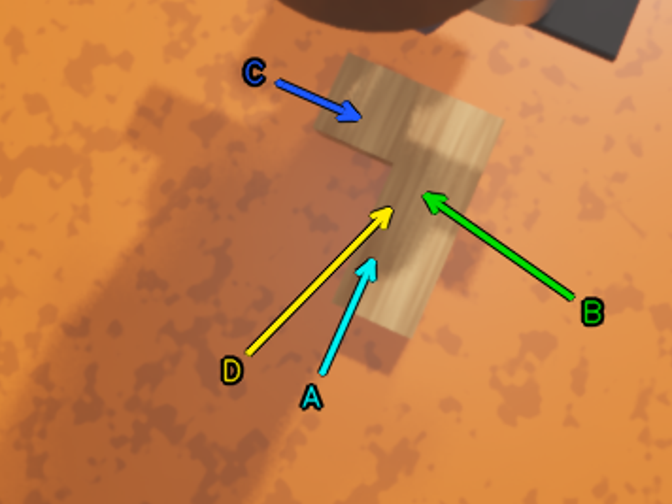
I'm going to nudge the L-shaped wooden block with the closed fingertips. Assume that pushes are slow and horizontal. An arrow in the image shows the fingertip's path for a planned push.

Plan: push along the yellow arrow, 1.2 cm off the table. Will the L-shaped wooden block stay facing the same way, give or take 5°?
No
